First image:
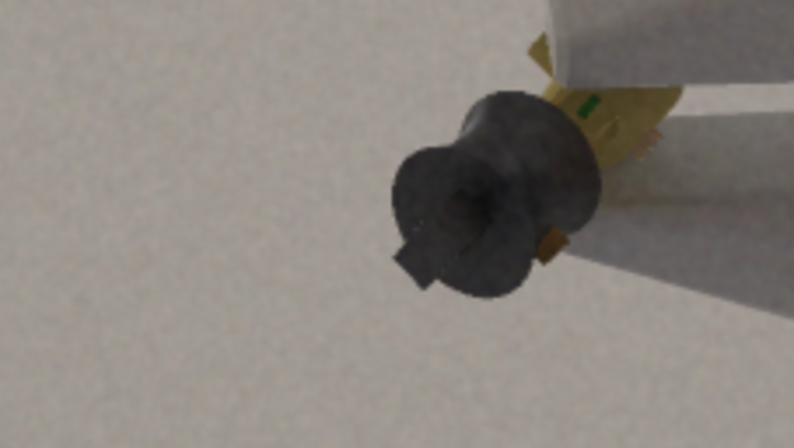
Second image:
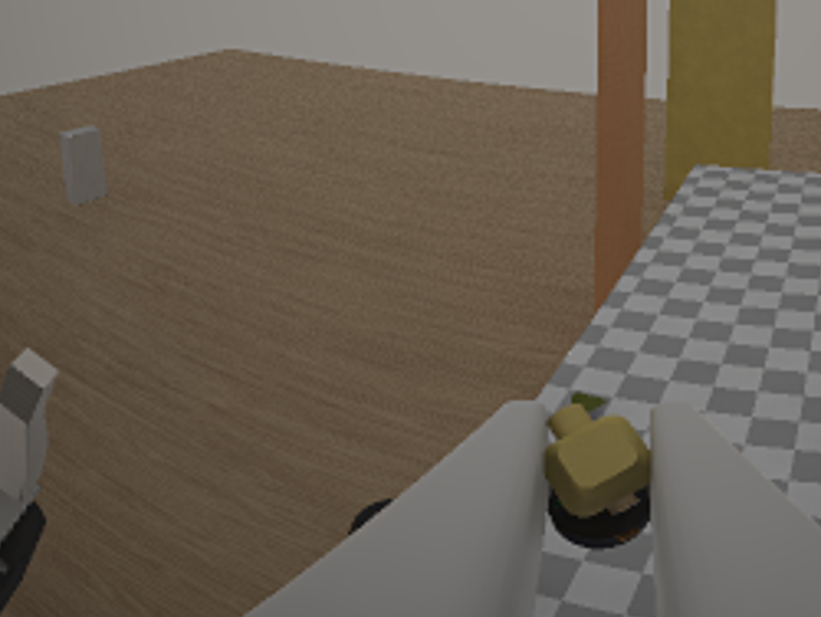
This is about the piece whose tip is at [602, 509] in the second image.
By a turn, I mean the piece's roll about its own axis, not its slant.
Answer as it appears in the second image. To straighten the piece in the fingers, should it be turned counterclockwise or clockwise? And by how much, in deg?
32° clockwise
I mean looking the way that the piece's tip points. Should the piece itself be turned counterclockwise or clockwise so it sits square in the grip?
Clockwise
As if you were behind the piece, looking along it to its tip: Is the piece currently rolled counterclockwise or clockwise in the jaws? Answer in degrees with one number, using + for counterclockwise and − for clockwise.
32
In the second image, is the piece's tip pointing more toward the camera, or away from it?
Away
